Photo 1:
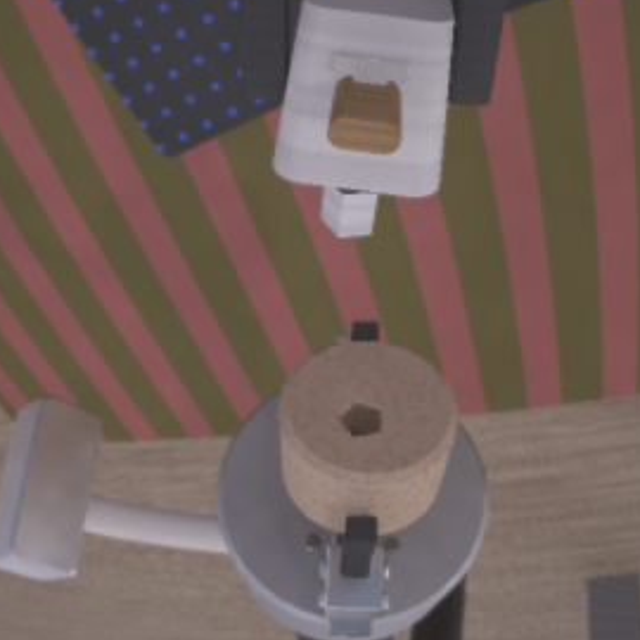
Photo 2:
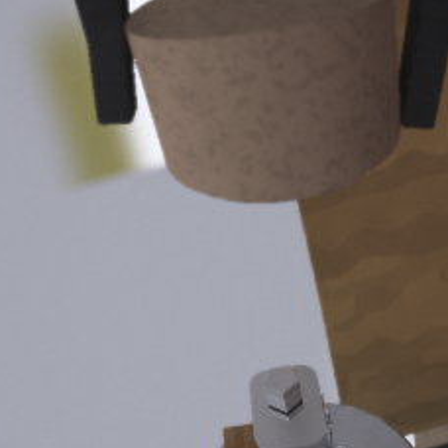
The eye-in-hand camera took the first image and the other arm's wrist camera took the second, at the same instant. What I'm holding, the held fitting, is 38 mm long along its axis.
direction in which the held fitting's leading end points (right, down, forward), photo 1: [-0.09, 0.70, 0.71]
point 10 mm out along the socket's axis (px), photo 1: (364, 391)
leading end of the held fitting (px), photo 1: (348, 222)
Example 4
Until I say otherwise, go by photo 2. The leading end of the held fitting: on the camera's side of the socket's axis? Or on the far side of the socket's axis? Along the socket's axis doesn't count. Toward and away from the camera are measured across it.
camera's side
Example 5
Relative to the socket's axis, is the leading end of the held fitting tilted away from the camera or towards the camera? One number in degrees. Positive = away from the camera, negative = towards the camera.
-4
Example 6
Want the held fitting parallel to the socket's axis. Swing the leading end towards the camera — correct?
no
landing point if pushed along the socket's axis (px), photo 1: (337, 430)
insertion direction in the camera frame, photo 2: [-0.19, -0.71, -0.68]
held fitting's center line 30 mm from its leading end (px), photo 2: (293, 436)
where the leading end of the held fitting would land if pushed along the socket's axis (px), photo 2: (236, 168)
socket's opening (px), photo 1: (361, 418)
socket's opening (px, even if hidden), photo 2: (257, 149)
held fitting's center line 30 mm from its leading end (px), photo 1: (372, 49)
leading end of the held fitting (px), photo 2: (280, 378)
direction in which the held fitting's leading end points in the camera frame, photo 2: [-0.19, -0.66, -0.73]
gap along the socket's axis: 58.0 mm
